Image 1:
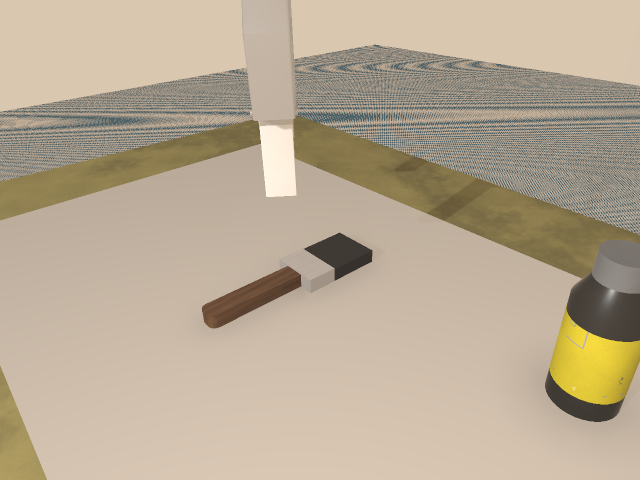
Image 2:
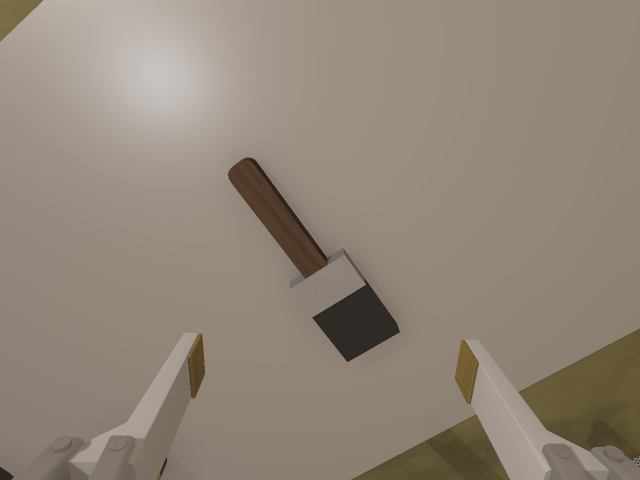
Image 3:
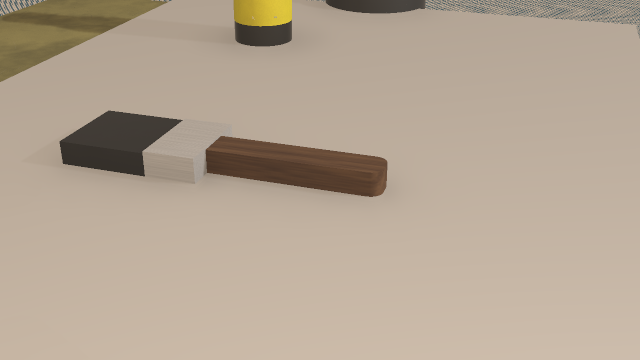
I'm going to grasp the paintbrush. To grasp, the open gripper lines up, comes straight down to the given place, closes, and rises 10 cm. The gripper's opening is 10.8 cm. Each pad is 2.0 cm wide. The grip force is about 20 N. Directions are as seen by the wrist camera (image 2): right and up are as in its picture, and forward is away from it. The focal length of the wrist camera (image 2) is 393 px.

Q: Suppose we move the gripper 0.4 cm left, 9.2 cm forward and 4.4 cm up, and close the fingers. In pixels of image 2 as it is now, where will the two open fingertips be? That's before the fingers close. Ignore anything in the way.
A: (239, 246) and (403, 251)

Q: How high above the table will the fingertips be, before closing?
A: 0.6 cm

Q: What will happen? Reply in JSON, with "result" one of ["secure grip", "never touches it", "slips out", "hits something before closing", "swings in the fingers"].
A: {"result": "secure grip"}

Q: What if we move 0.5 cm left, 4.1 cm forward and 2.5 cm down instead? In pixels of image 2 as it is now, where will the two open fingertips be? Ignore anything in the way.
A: (217, 378) and (421, 382)

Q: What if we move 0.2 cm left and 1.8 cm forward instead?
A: (210, 342) and (439, 347)

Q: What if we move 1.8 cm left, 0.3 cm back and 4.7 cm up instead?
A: (159, 241) and (418, 248)

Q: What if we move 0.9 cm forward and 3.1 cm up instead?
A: (210, 278) and (450, 284)

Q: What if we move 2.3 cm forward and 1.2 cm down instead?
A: (217, 364) and (440, 369)

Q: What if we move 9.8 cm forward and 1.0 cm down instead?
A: (247, 326) and (407, 330)

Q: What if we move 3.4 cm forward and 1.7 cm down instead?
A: (223, 368) and (434, 372)

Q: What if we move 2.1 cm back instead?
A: (187, 369) and (477, 376)
